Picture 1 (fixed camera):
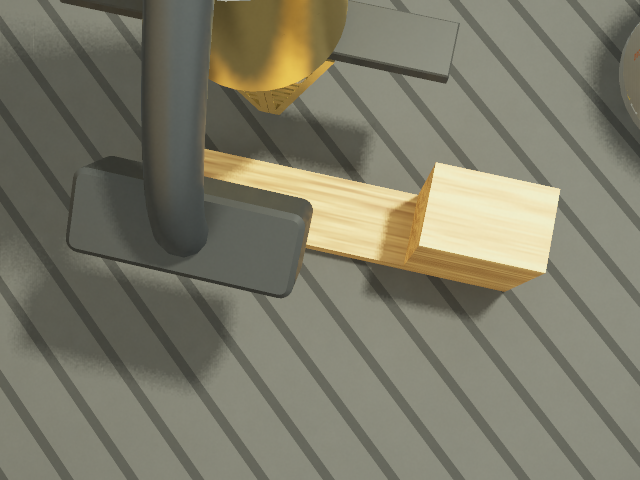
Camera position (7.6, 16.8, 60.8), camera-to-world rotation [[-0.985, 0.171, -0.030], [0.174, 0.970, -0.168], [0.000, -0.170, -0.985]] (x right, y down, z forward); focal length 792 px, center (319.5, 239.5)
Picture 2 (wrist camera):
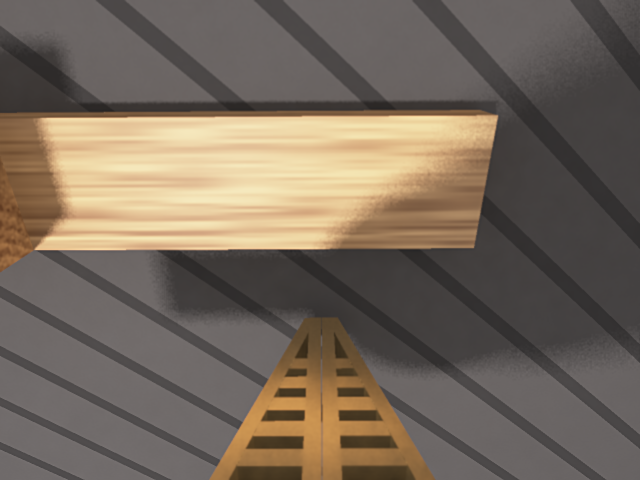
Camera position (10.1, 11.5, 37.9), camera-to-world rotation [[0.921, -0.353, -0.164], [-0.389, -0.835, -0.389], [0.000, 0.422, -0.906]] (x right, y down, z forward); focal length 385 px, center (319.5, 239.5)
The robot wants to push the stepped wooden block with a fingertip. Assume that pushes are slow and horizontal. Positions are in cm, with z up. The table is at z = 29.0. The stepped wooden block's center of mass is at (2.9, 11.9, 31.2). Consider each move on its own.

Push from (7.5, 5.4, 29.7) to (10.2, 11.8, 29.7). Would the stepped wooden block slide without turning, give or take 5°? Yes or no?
No

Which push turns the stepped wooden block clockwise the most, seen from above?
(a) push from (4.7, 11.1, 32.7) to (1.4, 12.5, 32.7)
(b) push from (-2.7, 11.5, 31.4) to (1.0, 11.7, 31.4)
(b)
